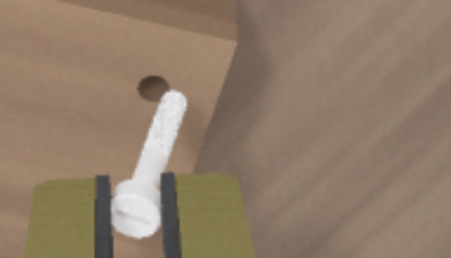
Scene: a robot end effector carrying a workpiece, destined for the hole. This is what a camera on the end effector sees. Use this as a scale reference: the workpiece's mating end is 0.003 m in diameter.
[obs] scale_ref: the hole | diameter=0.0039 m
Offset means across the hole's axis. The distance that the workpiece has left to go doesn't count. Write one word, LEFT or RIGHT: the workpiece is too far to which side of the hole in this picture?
RIGHT

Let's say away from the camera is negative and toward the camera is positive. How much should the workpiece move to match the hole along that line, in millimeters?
-1.9 mm

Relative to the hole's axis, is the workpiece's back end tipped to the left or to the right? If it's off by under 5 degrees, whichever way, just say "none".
left

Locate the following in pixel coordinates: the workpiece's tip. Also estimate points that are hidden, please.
(174,101)

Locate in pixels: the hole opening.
(153,88)

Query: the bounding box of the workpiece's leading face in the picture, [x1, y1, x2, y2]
[161, 90, 187, 112]

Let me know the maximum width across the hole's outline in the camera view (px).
33 px

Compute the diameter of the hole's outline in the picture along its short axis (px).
27 px

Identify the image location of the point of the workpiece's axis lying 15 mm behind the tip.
(147,178)

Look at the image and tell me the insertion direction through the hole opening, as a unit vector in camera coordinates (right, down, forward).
[0.09, -0.57, 0.82]

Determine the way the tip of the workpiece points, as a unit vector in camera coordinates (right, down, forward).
[0.27, -0.55, 0.79]

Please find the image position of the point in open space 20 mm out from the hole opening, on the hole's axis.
(149,192)

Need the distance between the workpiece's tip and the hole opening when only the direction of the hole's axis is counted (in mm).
5.2 mm

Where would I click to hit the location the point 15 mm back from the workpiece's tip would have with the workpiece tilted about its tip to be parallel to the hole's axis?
(172,181)

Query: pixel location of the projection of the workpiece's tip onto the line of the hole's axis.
(152,113)

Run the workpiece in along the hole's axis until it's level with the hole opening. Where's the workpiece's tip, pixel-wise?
(175,76)
